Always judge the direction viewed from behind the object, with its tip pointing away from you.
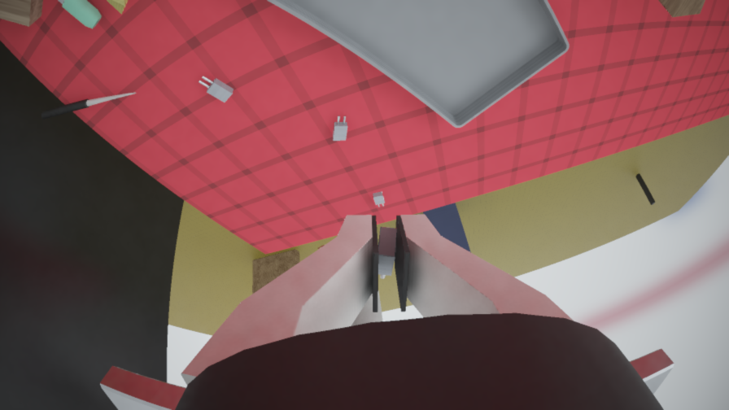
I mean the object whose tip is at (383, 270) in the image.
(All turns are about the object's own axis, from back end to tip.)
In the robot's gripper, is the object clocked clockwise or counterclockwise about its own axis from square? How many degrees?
Clockwise, 7°
